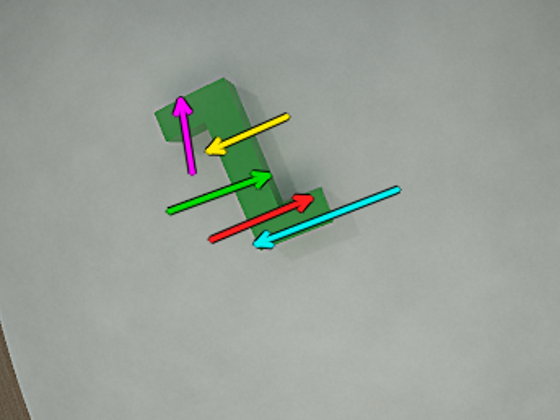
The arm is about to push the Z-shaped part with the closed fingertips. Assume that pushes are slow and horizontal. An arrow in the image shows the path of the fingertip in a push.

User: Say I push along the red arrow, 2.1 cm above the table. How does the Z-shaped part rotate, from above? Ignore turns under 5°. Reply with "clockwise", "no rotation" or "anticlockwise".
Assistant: anticlockwise
